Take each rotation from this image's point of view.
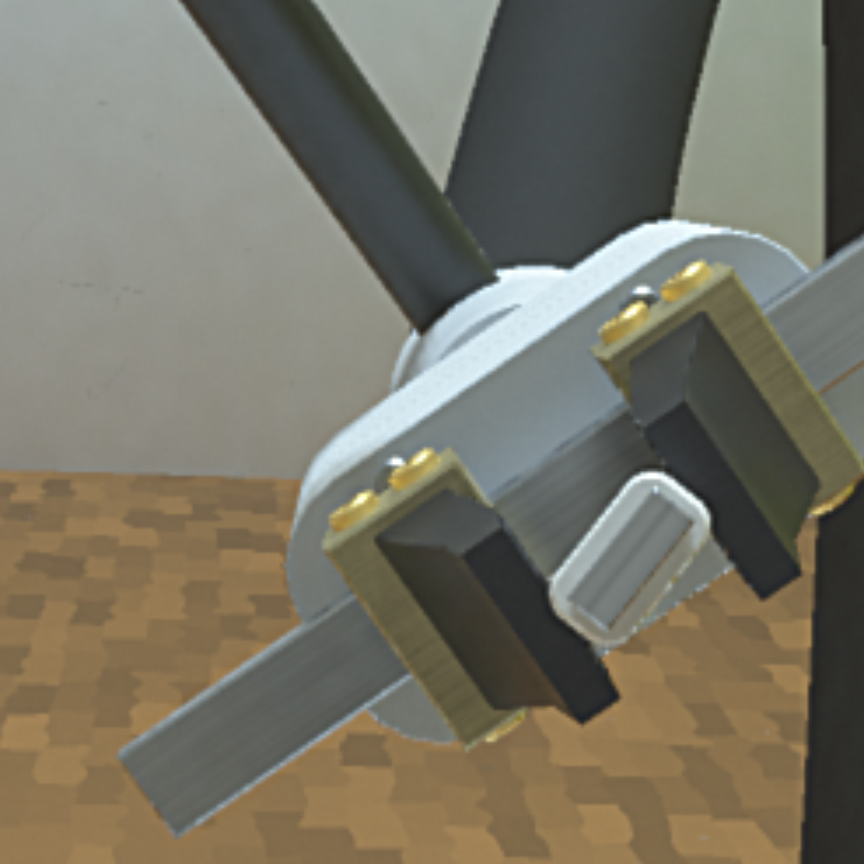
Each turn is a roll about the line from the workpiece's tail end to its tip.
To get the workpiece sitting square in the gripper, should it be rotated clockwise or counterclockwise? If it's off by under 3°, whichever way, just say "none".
Clockwise
